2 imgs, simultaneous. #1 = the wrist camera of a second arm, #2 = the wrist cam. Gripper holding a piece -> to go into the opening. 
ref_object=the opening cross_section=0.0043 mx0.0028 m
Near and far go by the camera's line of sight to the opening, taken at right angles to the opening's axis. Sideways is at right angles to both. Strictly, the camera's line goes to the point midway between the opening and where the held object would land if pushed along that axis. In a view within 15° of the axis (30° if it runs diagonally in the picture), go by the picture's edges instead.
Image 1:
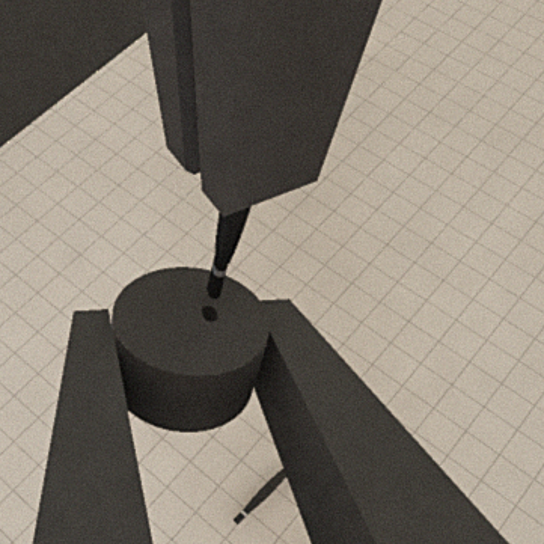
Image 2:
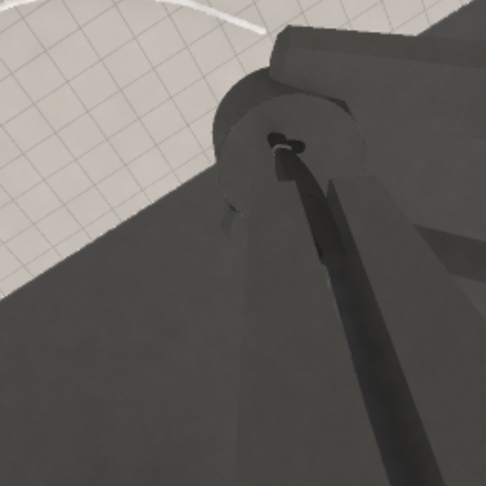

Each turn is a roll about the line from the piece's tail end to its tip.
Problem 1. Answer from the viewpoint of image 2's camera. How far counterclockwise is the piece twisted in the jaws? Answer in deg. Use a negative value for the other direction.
-14

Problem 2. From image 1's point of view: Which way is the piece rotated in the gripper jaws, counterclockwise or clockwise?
clockwise

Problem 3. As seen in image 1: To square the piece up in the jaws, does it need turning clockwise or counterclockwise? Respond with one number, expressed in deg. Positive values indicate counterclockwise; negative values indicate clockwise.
14
